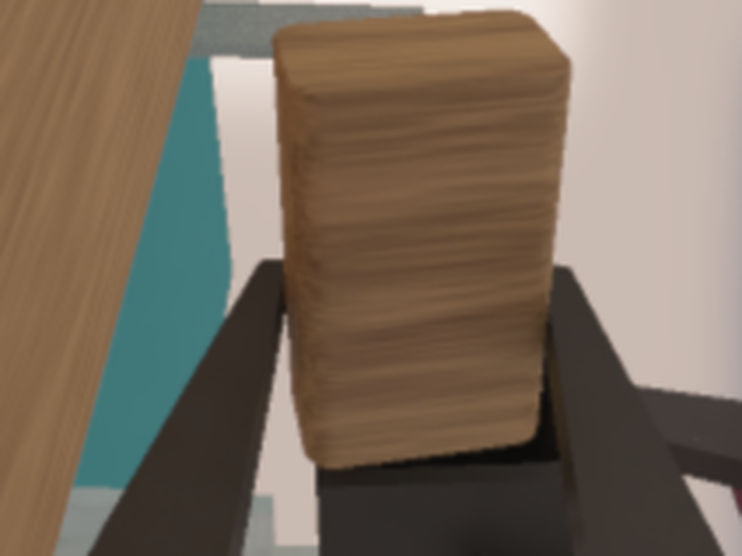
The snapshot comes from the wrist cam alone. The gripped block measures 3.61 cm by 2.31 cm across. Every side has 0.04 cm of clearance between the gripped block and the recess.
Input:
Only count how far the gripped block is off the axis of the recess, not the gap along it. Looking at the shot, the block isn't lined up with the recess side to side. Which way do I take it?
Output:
Right
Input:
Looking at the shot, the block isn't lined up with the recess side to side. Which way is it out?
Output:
Left
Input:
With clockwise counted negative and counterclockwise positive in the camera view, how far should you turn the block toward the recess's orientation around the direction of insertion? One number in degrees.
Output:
-8.5°
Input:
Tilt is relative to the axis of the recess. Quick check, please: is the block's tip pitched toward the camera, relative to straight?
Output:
Yes
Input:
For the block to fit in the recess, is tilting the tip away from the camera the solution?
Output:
Yes
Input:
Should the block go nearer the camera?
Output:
No
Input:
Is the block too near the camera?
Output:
Yes
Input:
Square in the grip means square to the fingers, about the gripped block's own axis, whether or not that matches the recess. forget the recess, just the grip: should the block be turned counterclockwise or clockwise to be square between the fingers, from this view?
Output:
clockwise
